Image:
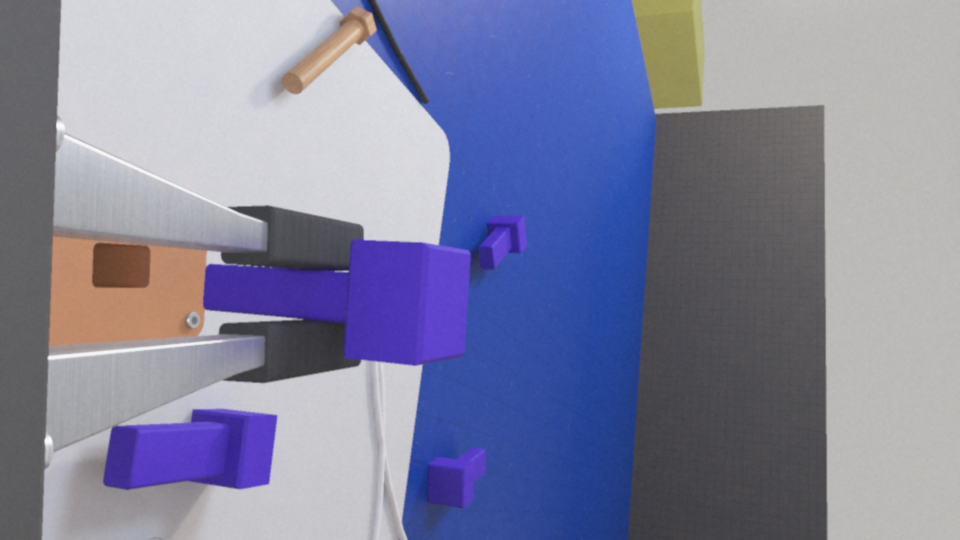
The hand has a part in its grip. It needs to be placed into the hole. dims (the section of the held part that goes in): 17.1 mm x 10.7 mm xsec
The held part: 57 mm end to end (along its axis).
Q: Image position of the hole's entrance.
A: (122, 266)
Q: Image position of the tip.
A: (228, 287)
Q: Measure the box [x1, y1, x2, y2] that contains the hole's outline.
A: [91, 242, 150, 288]
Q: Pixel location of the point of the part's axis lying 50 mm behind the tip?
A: (419, 301)
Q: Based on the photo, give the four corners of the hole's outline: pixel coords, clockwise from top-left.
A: (93, 242), (150, 245), (149, 287), (91, 288)
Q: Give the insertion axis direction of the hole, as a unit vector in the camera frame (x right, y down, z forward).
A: [-0.94, -0.02, 0.35]
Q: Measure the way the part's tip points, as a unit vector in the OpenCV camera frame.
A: [-0.93, -0.05, 0.35]
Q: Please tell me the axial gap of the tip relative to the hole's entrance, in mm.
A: 30 mm
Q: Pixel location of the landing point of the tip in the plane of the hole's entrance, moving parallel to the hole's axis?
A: (130, 283)
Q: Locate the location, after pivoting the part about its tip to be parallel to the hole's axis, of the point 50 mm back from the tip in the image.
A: (419, 295)
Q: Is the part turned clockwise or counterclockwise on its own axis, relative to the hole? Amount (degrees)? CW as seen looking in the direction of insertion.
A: clockwise, 1°
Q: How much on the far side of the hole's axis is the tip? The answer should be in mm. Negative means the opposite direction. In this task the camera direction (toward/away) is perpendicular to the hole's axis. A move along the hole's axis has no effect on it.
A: 3
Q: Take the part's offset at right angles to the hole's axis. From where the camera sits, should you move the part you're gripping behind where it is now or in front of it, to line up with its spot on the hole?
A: In front
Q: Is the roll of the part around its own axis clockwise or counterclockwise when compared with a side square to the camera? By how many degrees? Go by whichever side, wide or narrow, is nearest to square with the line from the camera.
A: counterclockwise, 2°
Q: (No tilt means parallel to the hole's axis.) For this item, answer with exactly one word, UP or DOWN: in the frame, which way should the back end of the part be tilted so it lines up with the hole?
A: UP
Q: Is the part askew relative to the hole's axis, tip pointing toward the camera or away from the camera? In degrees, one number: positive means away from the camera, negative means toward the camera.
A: 0
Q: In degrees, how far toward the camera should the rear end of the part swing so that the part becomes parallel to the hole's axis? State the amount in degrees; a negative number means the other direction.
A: 0
